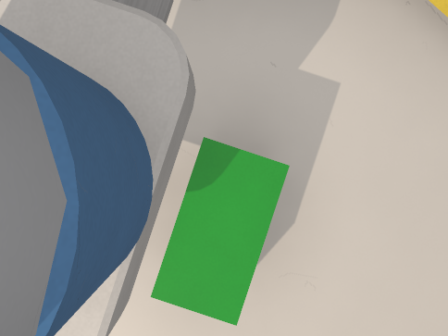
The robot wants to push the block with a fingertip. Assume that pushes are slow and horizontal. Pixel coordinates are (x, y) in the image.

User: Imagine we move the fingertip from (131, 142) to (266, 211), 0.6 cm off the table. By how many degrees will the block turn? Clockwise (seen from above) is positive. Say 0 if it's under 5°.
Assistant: 42

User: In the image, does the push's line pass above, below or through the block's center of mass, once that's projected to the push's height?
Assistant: Above it

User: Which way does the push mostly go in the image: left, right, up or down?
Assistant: right
